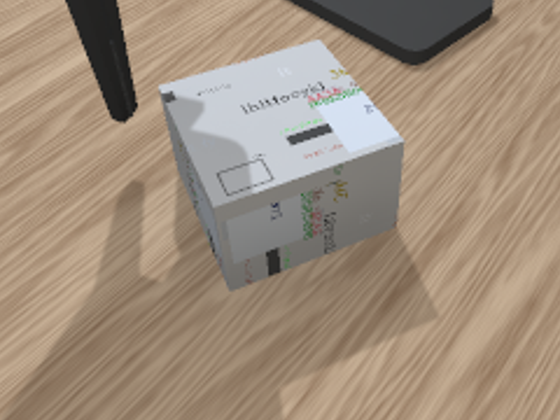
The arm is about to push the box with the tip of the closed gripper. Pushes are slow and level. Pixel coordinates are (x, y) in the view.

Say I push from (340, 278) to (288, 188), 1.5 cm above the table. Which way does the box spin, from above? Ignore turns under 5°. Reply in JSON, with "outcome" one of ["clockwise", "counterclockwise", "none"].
{"outcome": "none"}
